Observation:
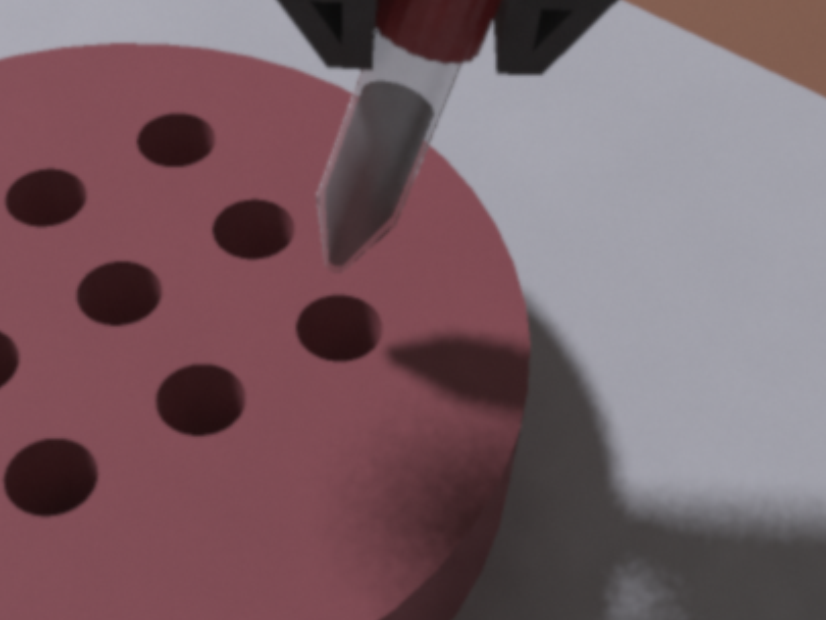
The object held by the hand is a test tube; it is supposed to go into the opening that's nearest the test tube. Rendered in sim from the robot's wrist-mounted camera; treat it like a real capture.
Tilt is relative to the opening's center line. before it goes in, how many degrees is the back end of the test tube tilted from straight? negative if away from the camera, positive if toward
-12.1°
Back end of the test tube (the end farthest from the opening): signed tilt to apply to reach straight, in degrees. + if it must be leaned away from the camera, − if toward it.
-12.1°
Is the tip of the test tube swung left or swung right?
It's swung left.
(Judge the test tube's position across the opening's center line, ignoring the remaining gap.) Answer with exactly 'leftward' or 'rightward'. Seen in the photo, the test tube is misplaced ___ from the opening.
leftward
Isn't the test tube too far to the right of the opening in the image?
No
